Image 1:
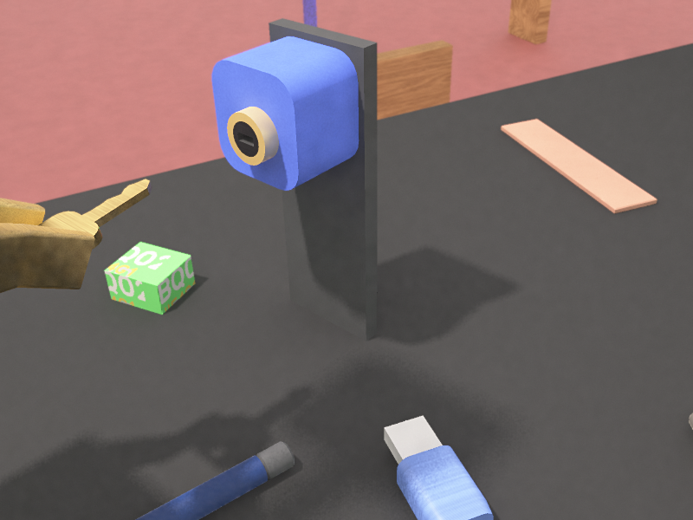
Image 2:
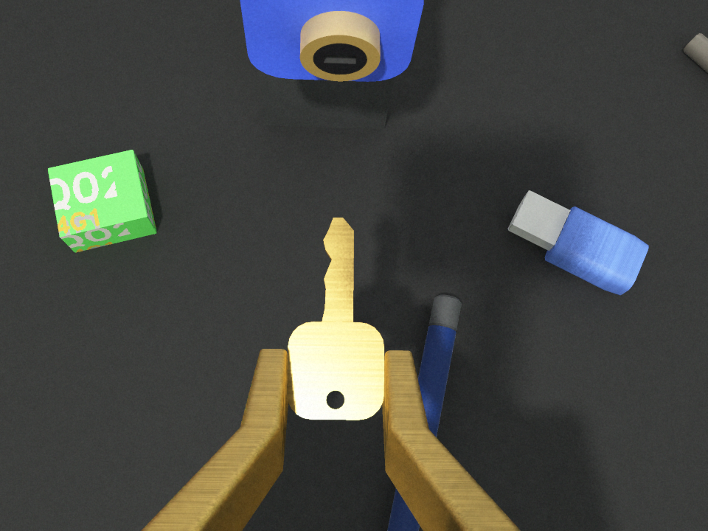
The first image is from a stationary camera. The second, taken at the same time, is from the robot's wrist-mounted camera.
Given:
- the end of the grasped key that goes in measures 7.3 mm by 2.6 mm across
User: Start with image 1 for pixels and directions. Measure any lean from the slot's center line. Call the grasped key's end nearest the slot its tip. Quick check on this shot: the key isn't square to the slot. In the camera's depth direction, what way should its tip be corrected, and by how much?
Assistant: Away from the camera, 4°
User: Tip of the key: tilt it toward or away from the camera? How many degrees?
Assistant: Away, 4°
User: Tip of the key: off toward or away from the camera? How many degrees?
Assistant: Toward, 4°
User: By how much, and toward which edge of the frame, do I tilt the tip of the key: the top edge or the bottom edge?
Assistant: 7° toward the bottom edge
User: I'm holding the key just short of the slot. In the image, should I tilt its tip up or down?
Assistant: Down
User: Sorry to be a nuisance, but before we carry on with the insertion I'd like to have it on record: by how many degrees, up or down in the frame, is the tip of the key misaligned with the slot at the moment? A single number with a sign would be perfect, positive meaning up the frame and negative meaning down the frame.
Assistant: +7°
